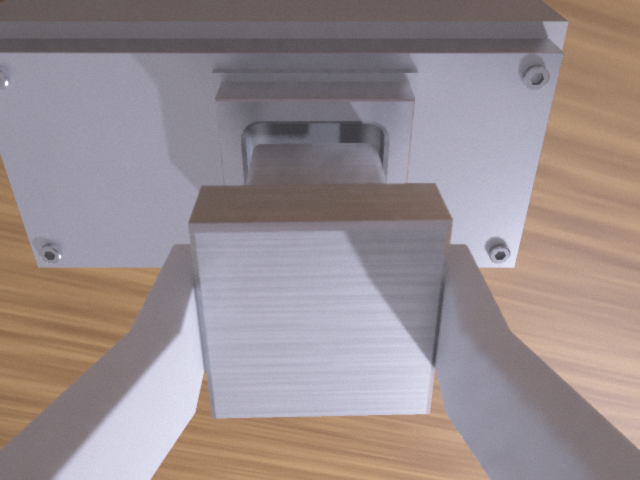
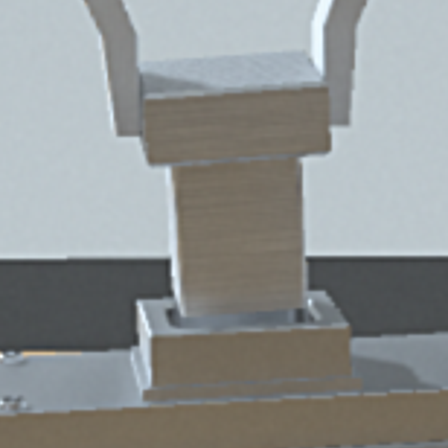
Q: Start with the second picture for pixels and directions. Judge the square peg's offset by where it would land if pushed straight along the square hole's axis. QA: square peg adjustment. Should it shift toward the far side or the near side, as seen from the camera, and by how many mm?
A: Near side, 1.5 mm
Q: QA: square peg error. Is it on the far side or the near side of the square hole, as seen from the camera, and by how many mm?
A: Far side, 1.5 mm
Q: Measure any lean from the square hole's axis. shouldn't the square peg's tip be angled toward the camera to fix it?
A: yes
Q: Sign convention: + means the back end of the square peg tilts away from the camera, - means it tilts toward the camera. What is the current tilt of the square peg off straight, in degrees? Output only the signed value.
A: -5
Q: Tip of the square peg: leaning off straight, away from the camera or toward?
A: Away
